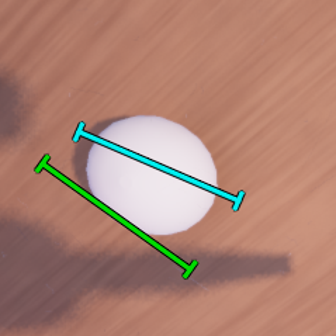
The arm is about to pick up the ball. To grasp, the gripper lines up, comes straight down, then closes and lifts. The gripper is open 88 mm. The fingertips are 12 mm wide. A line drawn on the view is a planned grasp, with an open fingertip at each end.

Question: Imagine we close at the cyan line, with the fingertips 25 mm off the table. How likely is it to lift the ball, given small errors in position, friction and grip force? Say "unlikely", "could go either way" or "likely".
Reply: likely
